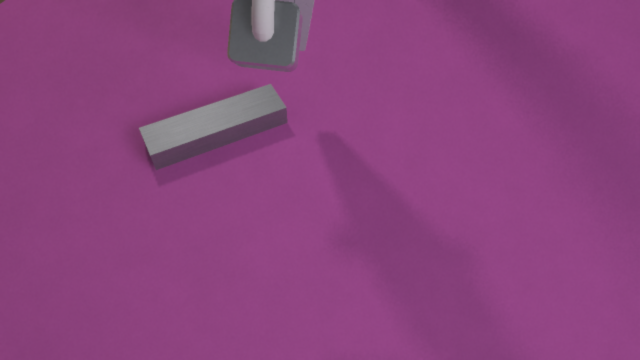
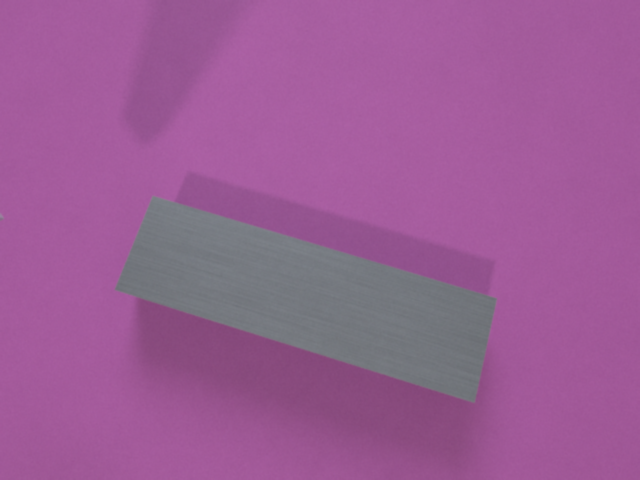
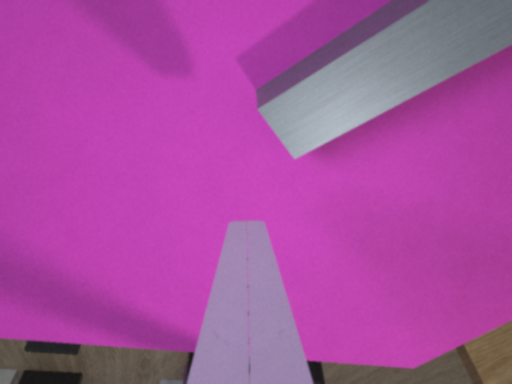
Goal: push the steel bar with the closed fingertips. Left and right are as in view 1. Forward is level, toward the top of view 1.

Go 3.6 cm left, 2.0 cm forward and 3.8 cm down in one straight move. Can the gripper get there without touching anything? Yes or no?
Yes
